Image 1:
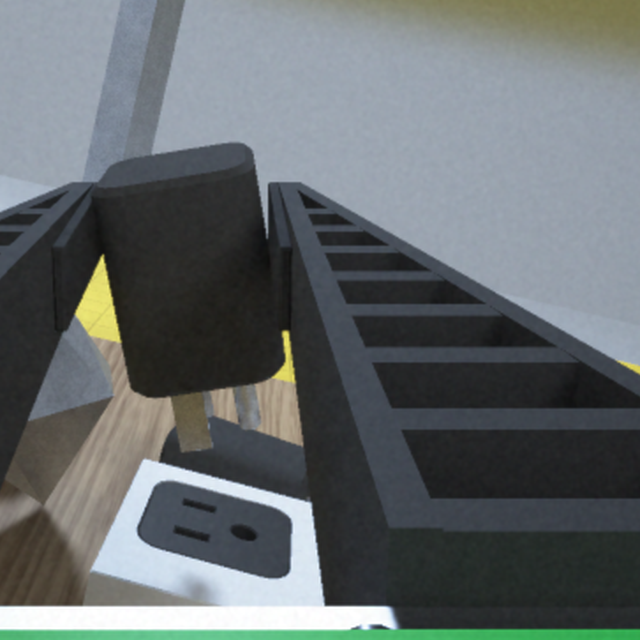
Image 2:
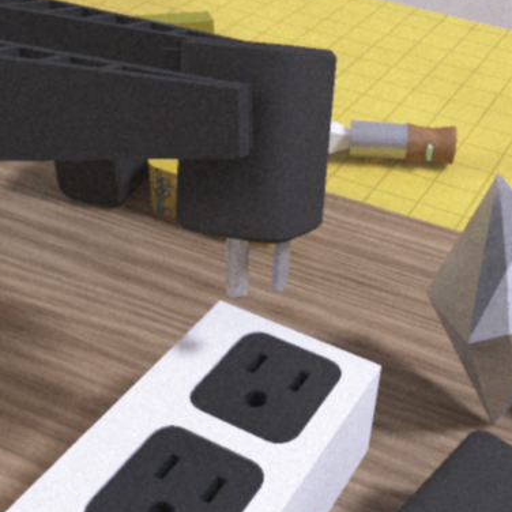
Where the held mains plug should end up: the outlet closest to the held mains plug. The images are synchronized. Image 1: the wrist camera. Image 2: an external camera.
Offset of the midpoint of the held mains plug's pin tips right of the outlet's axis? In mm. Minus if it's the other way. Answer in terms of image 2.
-5.6
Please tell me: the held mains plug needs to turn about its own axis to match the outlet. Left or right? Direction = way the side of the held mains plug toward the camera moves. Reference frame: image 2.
Left
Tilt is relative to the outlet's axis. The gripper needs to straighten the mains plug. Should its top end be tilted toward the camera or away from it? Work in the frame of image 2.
toward
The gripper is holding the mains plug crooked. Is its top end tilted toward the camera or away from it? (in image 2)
away
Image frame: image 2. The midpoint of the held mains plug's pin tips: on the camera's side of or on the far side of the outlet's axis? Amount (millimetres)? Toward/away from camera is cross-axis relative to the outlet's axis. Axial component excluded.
Far side, 7.5 mm
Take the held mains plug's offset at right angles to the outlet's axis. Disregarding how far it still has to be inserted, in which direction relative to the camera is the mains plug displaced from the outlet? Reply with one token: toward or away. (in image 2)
away
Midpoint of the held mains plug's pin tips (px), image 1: (222, 429)
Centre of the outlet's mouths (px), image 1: (218, 525)
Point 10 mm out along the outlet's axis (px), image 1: (228, 482)
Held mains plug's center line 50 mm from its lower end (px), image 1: (180, 200)
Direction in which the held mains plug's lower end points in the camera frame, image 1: [0.16, 0.97, 0.19]
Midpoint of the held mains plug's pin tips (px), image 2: (246, 290)
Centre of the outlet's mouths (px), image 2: (267, 383)
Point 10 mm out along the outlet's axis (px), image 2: (268, 355)
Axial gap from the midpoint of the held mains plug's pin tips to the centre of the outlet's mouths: 24.7 mm
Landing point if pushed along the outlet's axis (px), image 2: (246, 362)
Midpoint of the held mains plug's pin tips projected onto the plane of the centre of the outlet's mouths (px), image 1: (197, 541)
